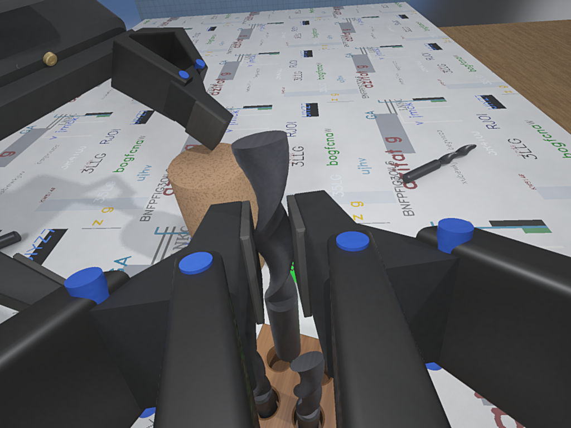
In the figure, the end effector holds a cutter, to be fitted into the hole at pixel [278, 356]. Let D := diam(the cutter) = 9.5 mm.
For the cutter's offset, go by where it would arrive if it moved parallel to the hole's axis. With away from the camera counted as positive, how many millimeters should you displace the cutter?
11 mm
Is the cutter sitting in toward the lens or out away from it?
in
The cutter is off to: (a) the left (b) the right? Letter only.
b
